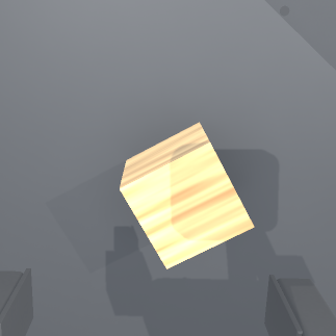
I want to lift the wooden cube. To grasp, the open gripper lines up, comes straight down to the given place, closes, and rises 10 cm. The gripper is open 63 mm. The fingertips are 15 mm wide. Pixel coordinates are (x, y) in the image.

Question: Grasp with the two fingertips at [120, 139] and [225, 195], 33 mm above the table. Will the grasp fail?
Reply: Yes.
